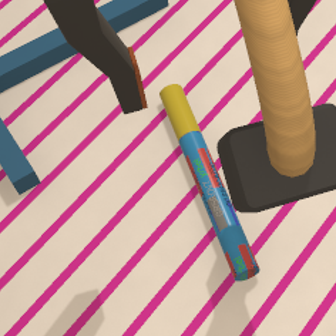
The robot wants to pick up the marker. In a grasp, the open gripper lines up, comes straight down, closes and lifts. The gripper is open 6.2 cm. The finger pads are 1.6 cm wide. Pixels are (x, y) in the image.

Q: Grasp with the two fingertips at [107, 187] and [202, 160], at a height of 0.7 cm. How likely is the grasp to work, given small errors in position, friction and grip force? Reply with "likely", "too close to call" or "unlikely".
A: unlikely
